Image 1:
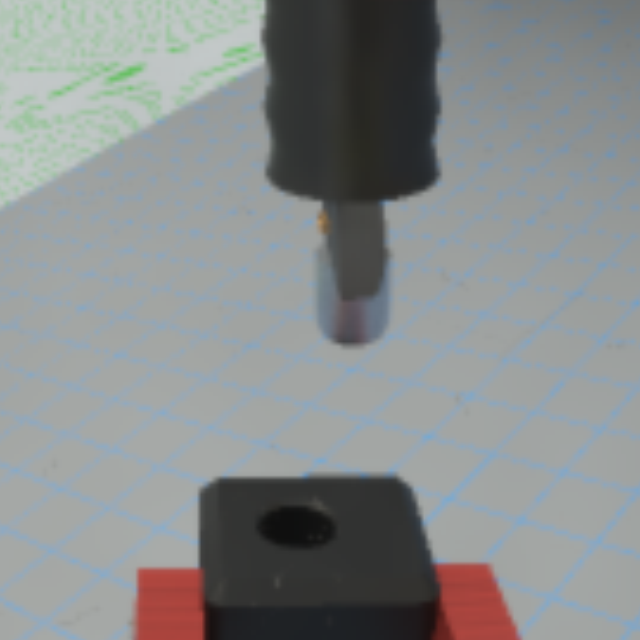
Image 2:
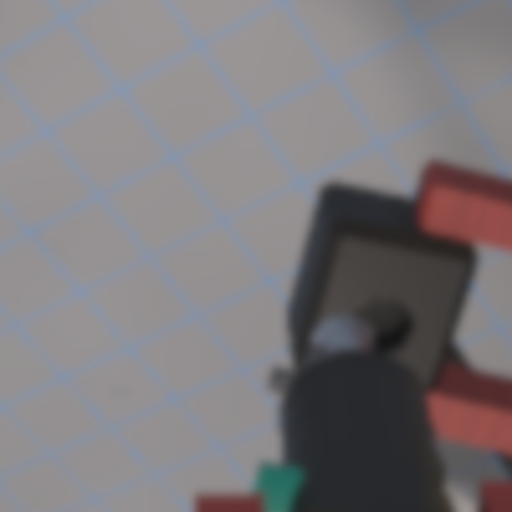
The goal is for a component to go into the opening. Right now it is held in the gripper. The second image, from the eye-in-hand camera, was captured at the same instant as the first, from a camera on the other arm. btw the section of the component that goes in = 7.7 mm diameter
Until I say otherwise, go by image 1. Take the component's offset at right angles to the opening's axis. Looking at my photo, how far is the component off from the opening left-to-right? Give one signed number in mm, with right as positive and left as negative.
+4.4 mm
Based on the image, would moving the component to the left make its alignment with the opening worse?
No
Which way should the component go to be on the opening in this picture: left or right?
left
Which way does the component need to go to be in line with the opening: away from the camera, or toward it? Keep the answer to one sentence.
It needs to go toward the camera.
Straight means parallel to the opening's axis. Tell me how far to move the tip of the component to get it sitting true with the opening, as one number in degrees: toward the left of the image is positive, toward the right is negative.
3.1°
